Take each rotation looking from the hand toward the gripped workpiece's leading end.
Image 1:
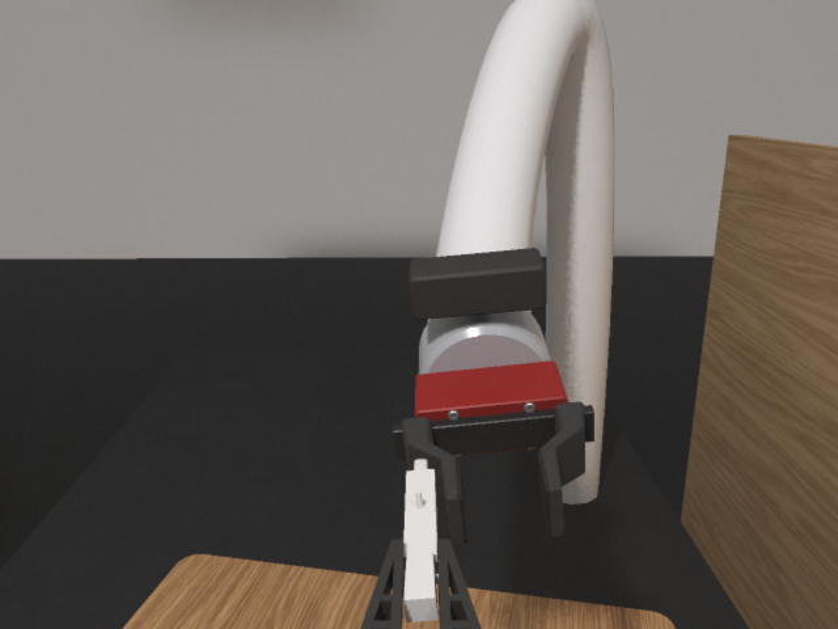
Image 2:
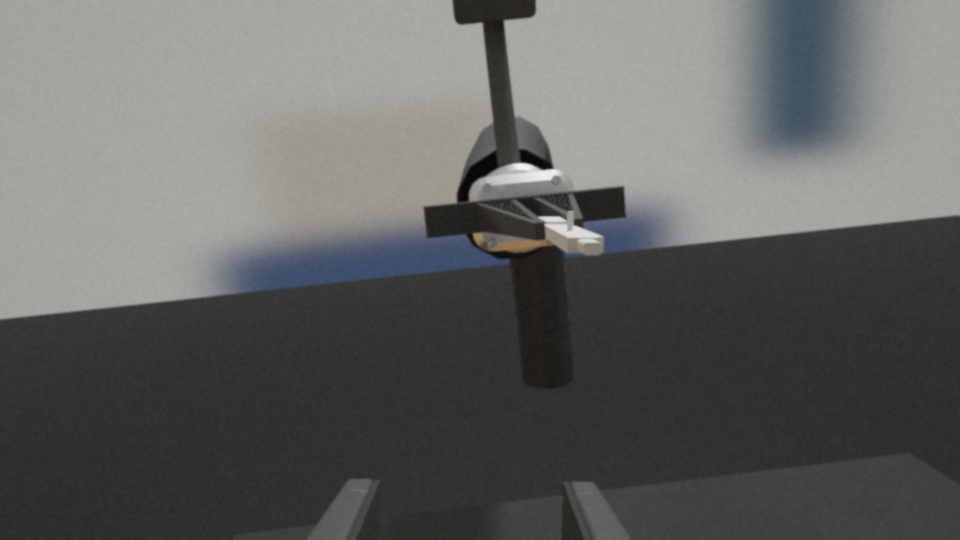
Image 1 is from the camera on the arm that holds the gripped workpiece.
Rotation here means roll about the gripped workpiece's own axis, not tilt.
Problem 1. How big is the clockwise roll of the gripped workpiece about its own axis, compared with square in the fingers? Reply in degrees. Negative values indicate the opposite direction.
-6
